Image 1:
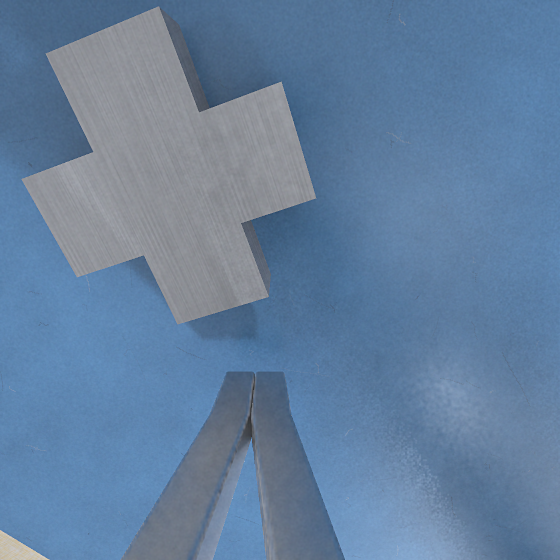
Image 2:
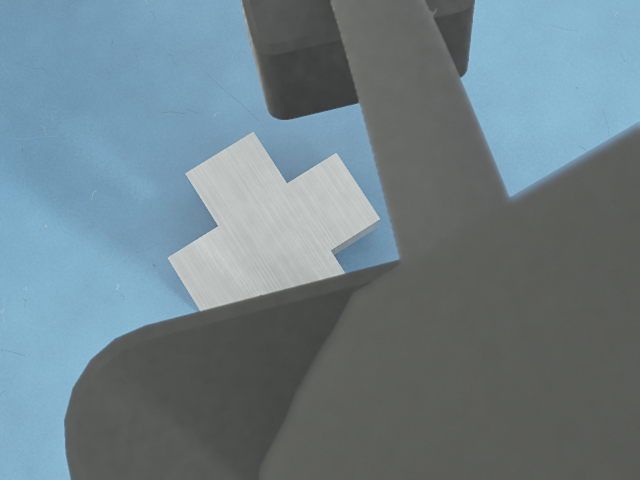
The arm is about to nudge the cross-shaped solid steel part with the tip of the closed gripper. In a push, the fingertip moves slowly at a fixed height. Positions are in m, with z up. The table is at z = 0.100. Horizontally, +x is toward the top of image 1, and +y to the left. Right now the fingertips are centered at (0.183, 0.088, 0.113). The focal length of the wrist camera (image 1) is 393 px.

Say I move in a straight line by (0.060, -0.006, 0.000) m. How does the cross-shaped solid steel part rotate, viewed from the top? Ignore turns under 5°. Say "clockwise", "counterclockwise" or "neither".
counterclockwise
